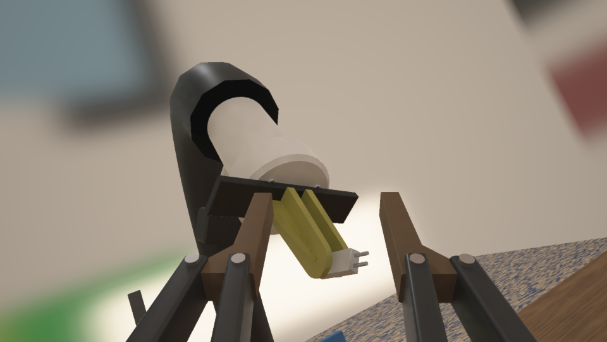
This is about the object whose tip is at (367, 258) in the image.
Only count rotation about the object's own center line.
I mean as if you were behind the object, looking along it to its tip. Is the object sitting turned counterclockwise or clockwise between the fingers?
counterclockwise
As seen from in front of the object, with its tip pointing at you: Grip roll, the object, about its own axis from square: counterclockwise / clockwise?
clockwise
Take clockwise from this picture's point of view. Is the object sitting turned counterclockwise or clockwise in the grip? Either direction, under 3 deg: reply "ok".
clockwise
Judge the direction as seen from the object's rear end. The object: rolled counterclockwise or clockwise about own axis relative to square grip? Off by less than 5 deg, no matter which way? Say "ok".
counterclockwise
